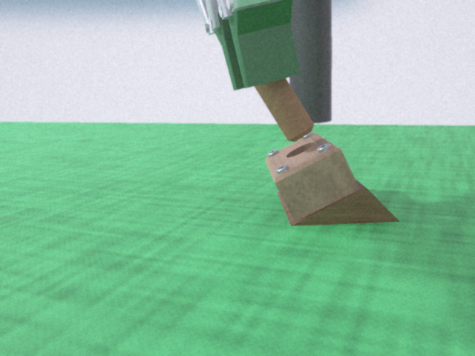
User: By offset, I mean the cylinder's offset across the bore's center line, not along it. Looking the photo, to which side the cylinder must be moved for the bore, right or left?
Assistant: Left
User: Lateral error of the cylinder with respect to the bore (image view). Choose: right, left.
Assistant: Right
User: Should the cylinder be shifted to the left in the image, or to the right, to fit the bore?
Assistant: It should be shifted to the left.
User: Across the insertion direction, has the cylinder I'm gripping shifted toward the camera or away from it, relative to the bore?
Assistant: It has shifted toward the camera.
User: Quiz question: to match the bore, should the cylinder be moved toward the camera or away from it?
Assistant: Away from it
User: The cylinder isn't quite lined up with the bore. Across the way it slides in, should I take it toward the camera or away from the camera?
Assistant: away
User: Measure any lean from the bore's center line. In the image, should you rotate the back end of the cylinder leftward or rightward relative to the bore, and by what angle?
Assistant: Rightward, 5°
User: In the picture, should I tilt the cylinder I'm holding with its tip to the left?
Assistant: Yes
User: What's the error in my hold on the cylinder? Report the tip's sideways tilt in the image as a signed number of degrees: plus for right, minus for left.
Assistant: 5°
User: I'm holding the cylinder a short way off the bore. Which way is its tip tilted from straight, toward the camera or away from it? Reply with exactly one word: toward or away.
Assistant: toward
